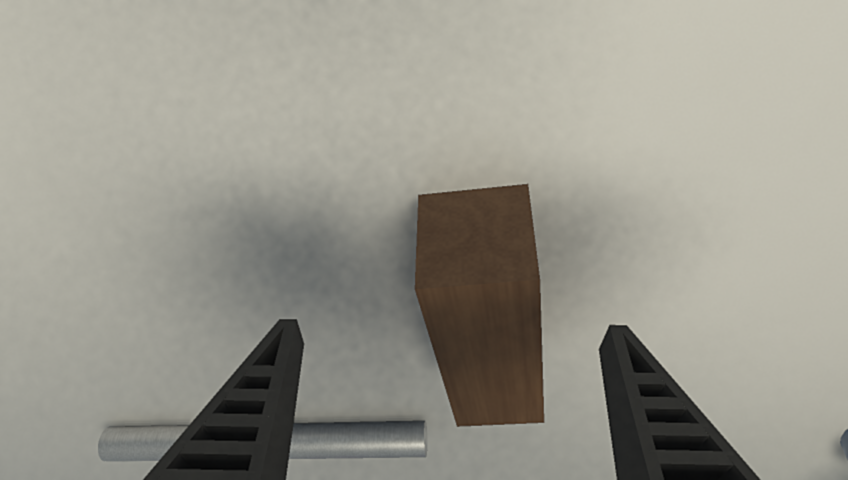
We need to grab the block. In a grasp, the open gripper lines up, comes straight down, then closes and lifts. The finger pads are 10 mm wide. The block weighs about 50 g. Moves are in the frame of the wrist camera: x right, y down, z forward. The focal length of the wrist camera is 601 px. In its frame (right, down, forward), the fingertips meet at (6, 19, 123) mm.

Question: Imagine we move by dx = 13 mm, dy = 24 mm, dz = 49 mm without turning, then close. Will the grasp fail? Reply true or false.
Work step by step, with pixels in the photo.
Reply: Open fingertips: (382, 389) and (599, 393)
Their height above the table: 40 mm
Way in: clear.
Between the pads: nothing. They close 8 mm short of it.
Answer: true
